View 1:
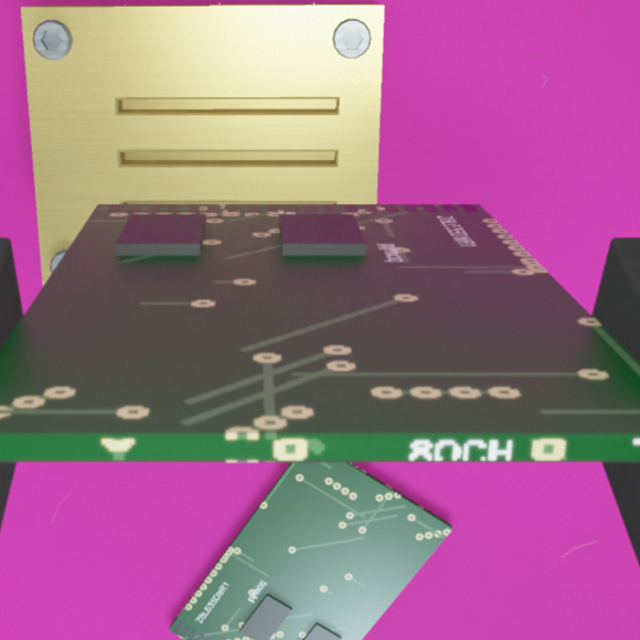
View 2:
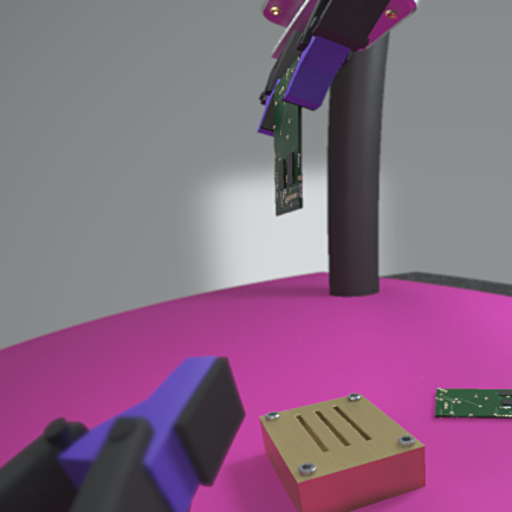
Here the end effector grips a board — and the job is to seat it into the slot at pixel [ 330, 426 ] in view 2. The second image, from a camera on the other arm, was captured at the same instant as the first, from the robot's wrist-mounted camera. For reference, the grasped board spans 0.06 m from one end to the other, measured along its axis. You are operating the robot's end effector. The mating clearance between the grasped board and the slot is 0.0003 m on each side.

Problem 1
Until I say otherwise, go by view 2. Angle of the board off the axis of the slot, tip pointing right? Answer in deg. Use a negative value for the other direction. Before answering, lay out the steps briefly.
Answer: Tip at (288, 212)
50 mm back along its center line: (287, 94)
If it were straight, that would be at (287, 93)
The difference has a component of 1.0 px left
At about 2.52 px/mm, that's 1.0 / 2.52 = 0.4 mm
Its tail end leans asin(0.4 / 50) = 0° that way
Final answer: 0
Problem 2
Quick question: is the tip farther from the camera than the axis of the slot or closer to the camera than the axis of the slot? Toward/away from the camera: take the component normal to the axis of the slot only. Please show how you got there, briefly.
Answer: Tip at (288, 212), slot at (330, 426)
Gap along the axis ≈ 90.7 mm
Pushed straight in, it lands at (304, 420)
Its miss has a component of 8.8 px farther from the camera
Scale that way ≈ 0.96 px/mm
Offset = 8.8 / 0.96 = 9.2 mm
Final answer: farther
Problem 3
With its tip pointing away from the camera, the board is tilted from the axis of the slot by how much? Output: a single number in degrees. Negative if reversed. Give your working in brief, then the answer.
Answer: If it were straight, the board would be seen about 91° from end-on
It's seen about 93° from end-on
Its tail end leans 93 - 91 = 2° farther from the camera, so its tip points closer to the camera
Final answer: -2
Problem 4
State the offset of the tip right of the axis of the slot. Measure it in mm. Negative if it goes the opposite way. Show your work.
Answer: Tip at (288, 212), slot at (330, 426)
Gap along the axis ≈ 90.7 mm
Pushed straight in, it lands at (304, 420)
Its miss has a component of 25.3 px left
Scale that way ≈ 2.23 px/mm
Offset = 25.3 / 2.23 = 11.3 mm
Final answer: -11.3
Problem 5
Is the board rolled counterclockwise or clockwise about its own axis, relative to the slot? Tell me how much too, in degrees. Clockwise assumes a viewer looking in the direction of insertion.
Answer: 0 degrees
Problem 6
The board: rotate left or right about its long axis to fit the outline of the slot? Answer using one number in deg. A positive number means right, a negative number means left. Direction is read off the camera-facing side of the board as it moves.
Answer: 0
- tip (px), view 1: (288, 211)
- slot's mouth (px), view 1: (227, 158)
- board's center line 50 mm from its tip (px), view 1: (316, 379)
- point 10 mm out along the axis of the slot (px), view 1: (224, 167)
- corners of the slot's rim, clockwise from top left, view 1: (119, 152), (335, 152), (335, 164), (120, 164)
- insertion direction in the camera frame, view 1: [0.04, -0.36, 0.93]
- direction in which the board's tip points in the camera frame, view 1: [0.00, -0.37, 0.93]
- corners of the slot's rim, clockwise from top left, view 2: (314, 410), (318, 409), (350, 444), (345, 445)
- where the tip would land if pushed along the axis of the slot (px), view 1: (292, 112)
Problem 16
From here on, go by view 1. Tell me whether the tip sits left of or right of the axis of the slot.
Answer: right
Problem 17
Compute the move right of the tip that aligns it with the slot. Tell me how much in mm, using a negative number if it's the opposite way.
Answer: -11.9
